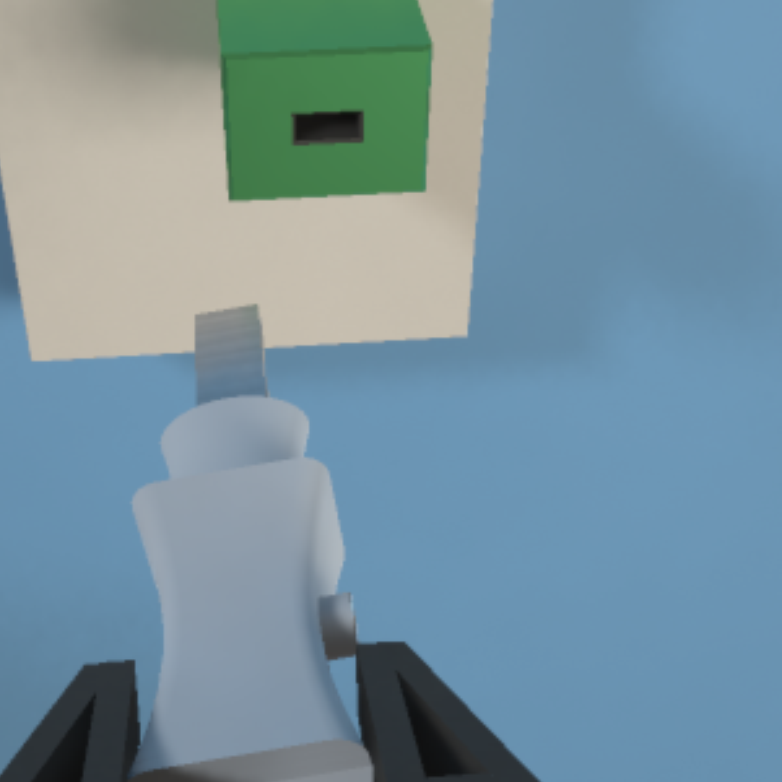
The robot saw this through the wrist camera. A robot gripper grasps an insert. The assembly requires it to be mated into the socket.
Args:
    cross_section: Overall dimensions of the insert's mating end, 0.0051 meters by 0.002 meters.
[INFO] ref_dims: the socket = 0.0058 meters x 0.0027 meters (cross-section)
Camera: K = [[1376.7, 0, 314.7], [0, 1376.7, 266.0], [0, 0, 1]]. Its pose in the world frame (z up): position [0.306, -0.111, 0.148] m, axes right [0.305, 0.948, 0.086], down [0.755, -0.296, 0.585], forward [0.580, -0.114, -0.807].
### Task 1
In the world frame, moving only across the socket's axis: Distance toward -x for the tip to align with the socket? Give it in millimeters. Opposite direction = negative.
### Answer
3
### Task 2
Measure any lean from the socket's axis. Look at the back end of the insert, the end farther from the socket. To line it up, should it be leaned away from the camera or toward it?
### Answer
Away
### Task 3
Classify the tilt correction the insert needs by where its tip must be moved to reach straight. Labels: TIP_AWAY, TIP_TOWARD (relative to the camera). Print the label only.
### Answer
TIP_TOWARD
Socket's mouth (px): (327, 127)
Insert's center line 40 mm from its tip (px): (253, 739)
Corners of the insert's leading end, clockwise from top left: (194, 314), (257, 303), (261, 323), (199, 334)
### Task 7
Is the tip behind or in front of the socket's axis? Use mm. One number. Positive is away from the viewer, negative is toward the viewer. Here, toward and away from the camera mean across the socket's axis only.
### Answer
5
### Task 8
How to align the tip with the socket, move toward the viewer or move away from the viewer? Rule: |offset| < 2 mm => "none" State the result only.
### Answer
Toward
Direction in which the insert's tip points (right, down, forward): [-0.09, -0.55, 0.83]
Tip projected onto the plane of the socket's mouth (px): (221, 191)
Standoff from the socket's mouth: 19 mm
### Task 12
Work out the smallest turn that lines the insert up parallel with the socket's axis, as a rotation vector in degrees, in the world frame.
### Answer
[1, 2, 0]
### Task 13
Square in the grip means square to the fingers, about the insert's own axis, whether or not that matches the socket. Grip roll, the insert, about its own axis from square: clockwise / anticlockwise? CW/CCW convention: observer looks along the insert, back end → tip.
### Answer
Anticlockwise
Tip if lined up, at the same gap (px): (350, 249)
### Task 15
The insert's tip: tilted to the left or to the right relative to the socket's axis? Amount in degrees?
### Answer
Left, 0.3 deg
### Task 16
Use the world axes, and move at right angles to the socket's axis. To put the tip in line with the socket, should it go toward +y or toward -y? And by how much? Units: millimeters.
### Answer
+y, 11 mm
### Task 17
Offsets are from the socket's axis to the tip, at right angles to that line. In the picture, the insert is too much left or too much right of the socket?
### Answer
Too much left
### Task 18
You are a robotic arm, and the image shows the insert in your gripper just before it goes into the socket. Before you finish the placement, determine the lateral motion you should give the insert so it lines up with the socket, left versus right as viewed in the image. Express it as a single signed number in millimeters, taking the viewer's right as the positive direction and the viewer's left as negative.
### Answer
+10 mm
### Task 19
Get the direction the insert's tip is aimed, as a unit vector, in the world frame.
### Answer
[0.04, -0.01, -1.00]
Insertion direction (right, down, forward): [-0.09, -0.58, 0.81]
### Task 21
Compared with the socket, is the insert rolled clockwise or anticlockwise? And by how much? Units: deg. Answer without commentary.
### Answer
Anticlockwise, 8.0 deg
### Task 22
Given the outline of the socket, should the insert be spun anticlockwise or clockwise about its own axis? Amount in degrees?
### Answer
Clockwise, 8.0 deg
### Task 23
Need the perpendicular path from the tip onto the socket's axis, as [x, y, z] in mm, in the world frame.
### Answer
[-2.9, 11.1, 0.0]
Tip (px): (228, 318)
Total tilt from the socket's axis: 2.3 deg
